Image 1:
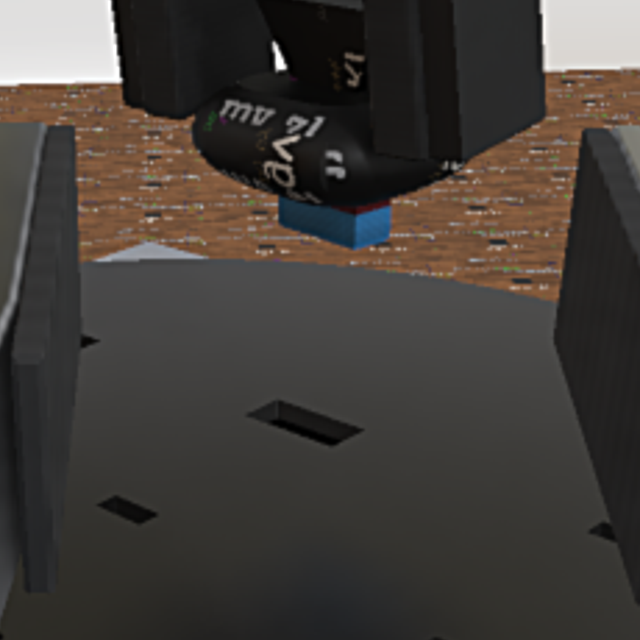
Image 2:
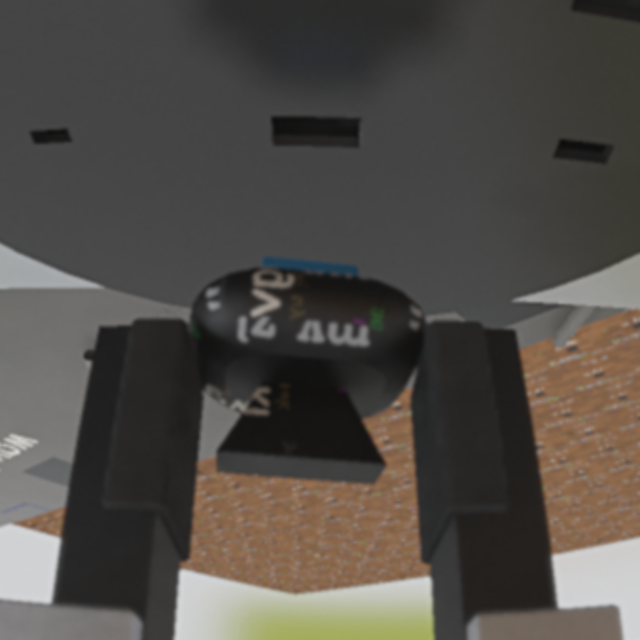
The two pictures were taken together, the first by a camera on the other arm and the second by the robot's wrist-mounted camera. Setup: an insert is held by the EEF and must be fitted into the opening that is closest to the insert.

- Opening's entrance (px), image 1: [303, 422]
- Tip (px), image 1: [332, 233]
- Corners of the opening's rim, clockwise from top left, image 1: [243, 415], [277, 399], [365, 429], [331, 447]
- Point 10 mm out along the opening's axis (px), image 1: [303, 358]
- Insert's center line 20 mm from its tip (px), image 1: [334, 98]
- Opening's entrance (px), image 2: [316, 131]
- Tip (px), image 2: [308, 272]
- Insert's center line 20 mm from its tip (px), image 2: [303, 379]
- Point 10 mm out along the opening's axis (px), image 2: [314, 170]
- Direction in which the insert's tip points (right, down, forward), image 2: [0.05, -0.90, 0.43]
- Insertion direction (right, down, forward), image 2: [0.04, -0.90, 0.44]
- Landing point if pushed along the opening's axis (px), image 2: [313, 154]
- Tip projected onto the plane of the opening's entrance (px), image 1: [332, 410]
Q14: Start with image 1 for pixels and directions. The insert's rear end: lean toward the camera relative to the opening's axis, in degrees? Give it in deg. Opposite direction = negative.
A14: 0
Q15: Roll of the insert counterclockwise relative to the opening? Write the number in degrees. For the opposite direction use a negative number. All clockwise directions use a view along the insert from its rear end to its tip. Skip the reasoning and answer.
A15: -6
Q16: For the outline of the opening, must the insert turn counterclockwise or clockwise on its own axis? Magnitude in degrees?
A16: 6° counterclockwise
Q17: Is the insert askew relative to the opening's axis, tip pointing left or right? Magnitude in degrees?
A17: 1° left
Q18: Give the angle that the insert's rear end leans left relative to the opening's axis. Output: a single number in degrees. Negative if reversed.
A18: -1
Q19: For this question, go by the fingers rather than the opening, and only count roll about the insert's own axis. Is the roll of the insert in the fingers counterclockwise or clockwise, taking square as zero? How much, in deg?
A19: 6° clockwise
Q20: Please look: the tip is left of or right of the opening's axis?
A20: Right
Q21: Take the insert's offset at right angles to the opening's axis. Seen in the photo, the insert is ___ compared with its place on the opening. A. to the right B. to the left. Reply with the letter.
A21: A
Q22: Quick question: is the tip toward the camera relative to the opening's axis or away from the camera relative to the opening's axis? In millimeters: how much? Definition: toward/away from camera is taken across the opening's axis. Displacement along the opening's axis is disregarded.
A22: 4.4 mm away
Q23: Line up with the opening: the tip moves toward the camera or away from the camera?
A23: Toward
